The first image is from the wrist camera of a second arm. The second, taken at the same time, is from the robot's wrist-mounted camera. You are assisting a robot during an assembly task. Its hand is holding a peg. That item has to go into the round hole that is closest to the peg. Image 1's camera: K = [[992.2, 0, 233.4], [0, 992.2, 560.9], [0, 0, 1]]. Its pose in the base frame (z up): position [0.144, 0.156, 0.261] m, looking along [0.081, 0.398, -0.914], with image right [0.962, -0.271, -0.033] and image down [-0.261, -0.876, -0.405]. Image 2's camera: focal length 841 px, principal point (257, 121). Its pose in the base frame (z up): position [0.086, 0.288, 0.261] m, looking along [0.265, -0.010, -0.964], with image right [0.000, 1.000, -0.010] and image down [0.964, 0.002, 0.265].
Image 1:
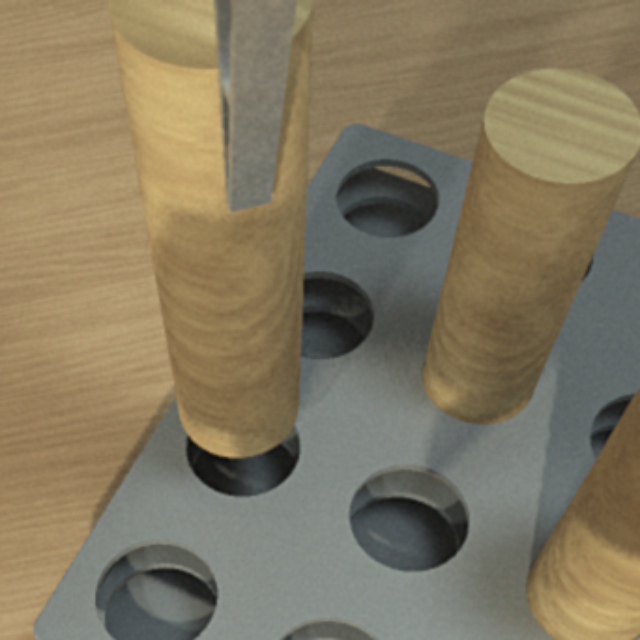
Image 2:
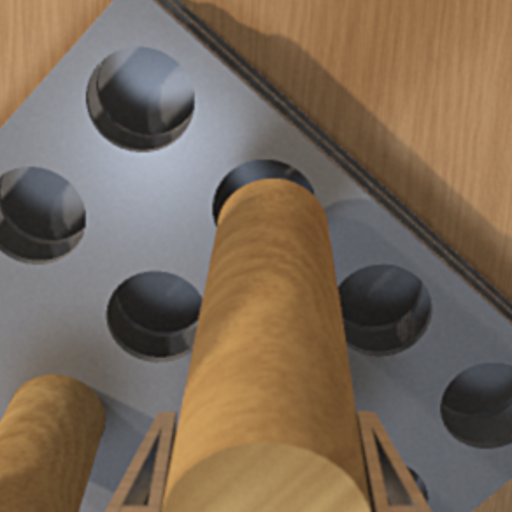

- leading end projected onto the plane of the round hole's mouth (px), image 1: (240, 439)
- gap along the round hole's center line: 16.9 mm
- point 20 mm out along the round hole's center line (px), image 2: (264, 236)
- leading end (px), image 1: (238, 404)
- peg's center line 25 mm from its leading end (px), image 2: (271, 270)
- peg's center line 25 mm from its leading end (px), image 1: (234, 346)
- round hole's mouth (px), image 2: (264, 209)
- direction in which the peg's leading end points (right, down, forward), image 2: [0.03, -0.25, 0.97]
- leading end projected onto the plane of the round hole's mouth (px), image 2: (272, 209)
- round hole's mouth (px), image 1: (243, 445)
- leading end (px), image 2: (272, 231)

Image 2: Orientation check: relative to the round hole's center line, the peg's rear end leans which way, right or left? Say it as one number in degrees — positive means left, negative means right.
1

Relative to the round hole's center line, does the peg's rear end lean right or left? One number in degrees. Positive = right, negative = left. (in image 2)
-1

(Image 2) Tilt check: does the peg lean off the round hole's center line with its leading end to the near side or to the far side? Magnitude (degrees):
far side, 1 deg
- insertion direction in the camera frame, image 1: [0.03, 0.41, 0.91]
